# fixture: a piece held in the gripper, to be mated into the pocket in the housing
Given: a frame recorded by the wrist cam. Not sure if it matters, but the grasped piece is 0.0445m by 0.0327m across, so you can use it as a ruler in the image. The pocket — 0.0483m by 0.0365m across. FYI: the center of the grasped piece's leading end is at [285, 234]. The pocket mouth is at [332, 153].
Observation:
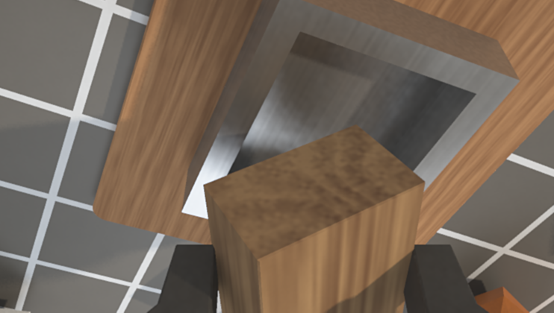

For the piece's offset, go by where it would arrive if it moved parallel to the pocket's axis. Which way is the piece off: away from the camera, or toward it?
away
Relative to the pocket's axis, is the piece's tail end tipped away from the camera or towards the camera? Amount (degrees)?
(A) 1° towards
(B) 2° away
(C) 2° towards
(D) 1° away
C
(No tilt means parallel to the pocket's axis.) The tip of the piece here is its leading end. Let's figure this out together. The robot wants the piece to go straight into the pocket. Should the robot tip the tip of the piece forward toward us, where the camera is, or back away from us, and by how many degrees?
Forward toward us, 2 degrees.
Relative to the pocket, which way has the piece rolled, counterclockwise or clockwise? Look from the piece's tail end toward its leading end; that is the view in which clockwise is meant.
counterclockwise
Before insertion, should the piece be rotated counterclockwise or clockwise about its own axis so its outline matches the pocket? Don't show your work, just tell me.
clockwise
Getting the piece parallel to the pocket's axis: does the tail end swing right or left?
left
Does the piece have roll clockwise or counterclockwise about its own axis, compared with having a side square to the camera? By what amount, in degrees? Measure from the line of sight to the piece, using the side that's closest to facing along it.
24° clockwise
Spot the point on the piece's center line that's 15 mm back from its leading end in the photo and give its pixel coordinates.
[326, 285]
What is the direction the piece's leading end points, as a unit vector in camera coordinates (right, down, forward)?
[-0.49, -0.51, 0.71]
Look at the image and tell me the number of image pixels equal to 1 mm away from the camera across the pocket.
3.5
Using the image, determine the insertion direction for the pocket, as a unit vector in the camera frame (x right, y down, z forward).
[0.00, -0.67, 0.75]
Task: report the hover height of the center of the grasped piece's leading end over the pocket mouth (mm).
11.0
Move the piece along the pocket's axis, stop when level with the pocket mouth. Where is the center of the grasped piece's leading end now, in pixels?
[284, 195]
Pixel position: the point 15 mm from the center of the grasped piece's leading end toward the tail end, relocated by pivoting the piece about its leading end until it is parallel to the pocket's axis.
[287, 298]
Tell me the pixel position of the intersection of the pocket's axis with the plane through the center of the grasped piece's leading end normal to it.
[337, 192]
